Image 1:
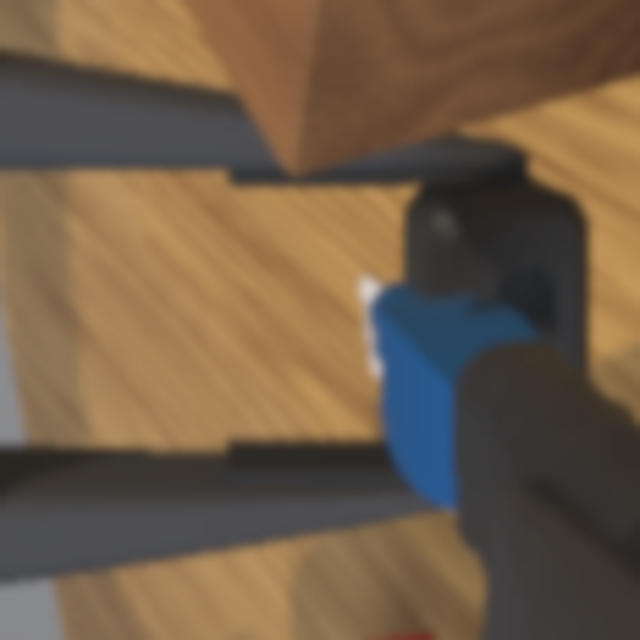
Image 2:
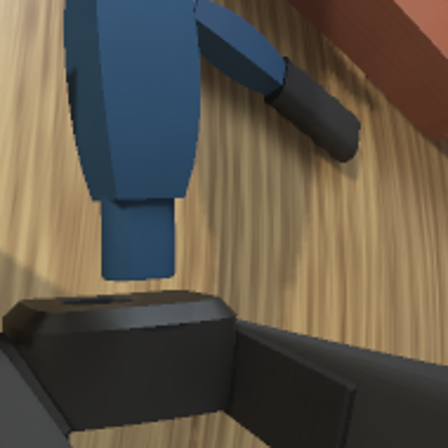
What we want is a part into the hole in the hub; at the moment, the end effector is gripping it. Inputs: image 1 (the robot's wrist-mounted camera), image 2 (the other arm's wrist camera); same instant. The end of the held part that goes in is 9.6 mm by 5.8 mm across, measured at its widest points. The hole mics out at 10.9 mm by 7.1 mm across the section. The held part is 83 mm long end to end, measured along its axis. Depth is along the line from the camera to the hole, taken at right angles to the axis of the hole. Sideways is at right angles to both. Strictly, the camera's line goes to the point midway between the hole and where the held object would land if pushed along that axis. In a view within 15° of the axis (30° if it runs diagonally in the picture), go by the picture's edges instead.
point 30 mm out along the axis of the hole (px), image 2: [93, 97]

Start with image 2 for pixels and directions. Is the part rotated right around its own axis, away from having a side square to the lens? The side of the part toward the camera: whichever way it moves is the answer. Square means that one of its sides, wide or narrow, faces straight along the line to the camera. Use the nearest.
yes

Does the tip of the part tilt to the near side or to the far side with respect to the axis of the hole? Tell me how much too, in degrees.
0 degrees
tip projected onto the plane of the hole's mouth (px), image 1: [387, 314]
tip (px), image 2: [138, 278]

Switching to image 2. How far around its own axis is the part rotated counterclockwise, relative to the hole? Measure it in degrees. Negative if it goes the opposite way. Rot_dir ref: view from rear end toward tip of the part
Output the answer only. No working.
2
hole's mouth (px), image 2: [97, 300]
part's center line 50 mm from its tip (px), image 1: [527, 468]
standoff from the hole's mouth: 5 mm
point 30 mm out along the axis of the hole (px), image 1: [616, 378]
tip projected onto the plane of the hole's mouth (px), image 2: [137, 316]
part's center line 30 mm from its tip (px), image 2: [129, 37]
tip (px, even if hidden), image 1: [396, 324]

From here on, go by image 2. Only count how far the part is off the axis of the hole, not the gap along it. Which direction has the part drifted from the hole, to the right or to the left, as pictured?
It has drifted to the right.

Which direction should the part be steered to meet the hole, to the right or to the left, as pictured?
It should be steered to the left.
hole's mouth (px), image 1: [527, 311]

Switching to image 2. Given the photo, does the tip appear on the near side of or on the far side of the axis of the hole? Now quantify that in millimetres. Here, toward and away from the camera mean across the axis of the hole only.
near side, 15 mm
